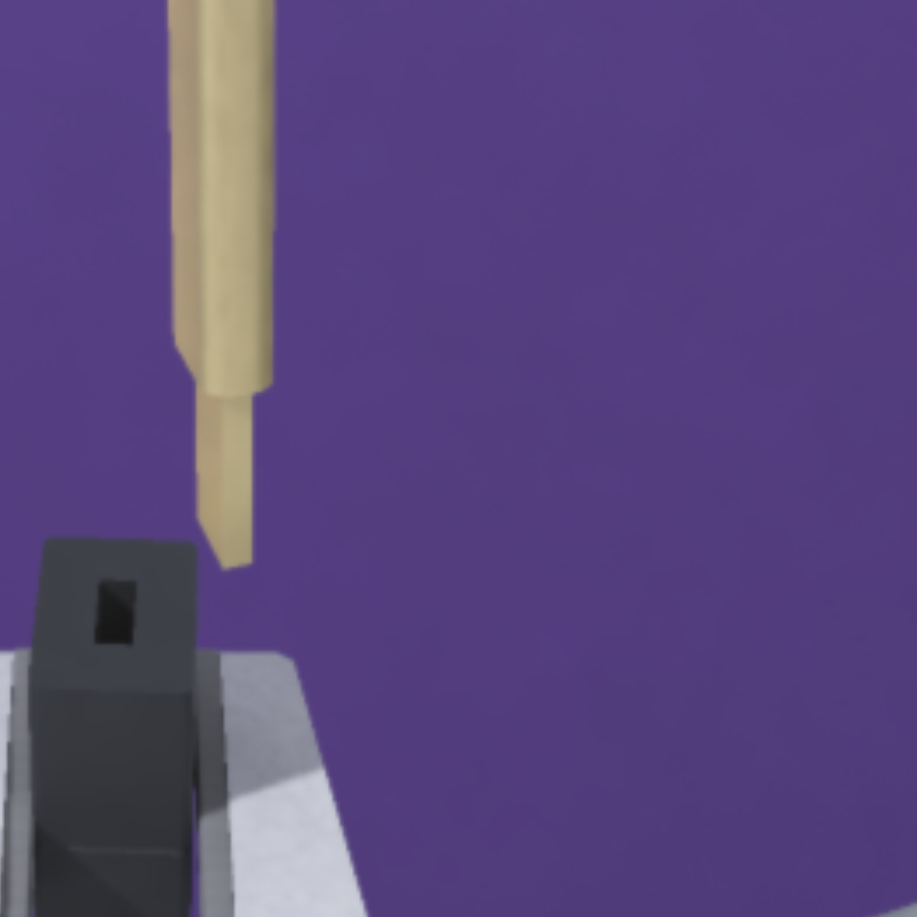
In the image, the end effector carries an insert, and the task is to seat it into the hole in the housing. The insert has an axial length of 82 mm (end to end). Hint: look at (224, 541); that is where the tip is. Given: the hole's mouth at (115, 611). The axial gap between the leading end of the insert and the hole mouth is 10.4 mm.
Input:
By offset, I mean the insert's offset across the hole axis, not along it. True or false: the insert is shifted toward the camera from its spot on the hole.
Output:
True
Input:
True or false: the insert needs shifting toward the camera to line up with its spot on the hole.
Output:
False
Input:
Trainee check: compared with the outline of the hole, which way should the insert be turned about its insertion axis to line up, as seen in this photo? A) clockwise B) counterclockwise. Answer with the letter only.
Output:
A
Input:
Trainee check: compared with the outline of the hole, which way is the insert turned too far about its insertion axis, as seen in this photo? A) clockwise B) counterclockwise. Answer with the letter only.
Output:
B
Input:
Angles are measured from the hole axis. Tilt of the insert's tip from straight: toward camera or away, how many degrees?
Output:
Toward, 6°
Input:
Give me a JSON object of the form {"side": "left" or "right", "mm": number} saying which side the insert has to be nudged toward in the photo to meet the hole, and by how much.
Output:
{"side": "left", "mm": 5.0}
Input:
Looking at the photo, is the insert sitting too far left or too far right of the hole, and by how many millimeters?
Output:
Too far right, 5.0 mm
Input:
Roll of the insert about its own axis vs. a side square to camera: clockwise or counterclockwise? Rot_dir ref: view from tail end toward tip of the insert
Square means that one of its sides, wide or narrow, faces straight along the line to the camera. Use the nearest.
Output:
Counterclockwise
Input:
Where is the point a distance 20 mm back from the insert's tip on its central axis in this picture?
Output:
(221, 136)
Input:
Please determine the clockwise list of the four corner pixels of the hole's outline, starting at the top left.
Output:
(99, 579), (137, 580), (132, 645), (93, 643)
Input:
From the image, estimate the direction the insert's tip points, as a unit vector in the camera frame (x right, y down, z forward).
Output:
[0.02, 0.92, 0.39]
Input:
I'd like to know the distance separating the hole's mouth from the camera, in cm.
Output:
11.7 cm
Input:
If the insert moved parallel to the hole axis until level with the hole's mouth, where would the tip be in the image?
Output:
(220, 713)
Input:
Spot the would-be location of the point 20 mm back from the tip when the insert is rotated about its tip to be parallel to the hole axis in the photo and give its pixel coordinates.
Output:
(233, 160)
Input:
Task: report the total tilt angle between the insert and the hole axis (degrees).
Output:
6°
